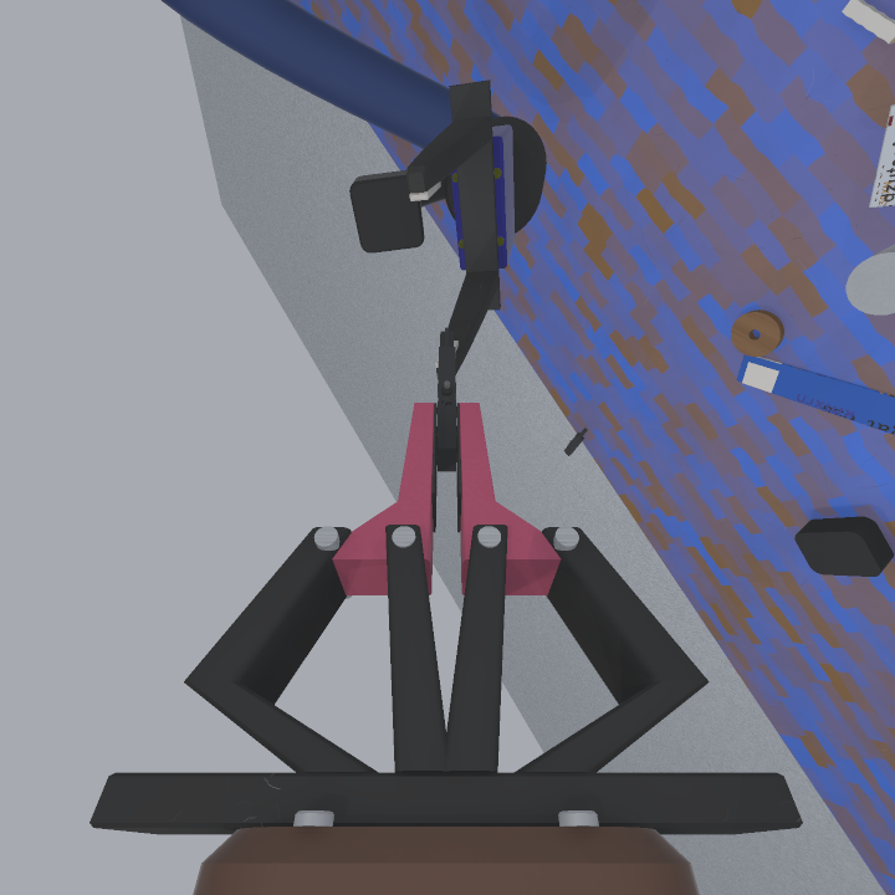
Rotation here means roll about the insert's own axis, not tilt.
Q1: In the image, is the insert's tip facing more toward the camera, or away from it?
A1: Away
